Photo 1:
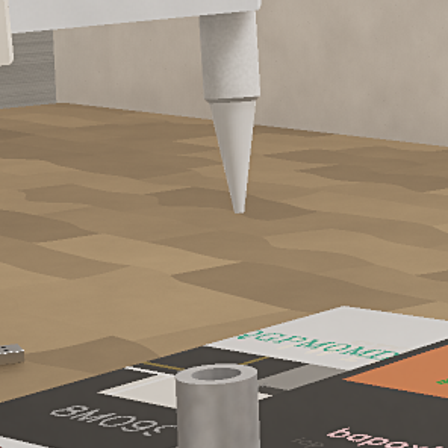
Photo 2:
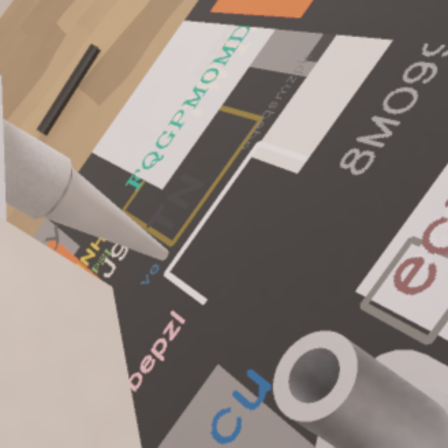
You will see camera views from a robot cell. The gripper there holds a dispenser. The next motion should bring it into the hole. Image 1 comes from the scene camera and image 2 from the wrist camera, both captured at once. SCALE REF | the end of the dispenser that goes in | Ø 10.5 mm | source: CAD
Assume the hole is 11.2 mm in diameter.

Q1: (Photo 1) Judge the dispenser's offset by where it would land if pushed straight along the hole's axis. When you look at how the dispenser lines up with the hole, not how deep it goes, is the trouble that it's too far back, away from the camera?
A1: Yes
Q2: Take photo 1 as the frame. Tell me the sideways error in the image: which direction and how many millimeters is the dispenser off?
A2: Right, 6.6 mm
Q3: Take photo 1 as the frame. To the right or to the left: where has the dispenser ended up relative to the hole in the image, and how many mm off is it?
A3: To the right, 6.6 mm
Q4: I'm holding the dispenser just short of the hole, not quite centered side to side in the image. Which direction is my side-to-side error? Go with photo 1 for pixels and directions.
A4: Rightward.
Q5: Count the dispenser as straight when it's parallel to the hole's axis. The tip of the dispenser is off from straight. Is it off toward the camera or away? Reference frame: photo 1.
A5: toward
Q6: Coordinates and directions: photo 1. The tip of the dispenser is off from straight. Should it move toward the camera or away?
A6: away
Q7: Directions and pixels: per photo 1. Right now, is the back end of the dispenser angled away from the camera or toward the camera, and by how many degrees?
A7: Away from the camera, 4 degrees
